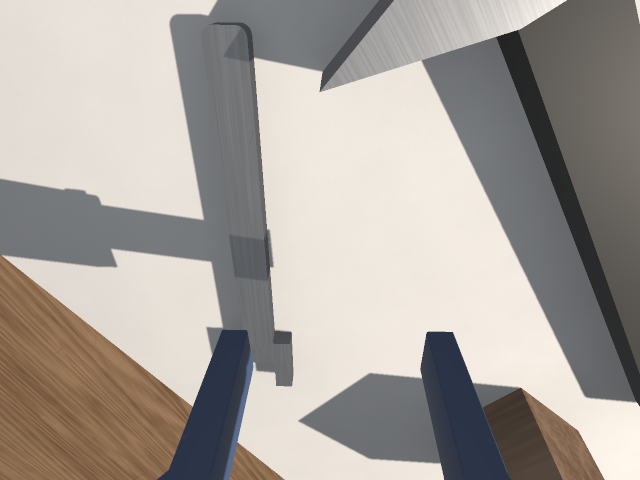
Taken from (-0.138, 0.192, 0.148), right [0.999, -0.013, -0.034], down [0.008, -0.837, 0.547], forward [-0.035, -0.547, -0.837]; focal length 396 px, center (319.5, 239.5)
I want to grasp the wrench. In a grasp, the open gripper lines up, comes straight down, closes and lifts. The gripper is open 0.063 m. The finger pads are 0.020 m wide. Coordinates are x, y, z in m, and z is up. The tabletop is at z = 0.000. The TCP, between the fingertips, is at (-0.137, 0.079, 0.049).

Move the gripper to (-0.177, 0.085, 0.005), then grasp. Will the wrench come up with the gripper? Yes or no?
Yes

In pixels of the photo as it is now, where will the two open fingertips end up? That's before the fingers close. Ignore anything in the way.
(180, 265) and (318, 265)
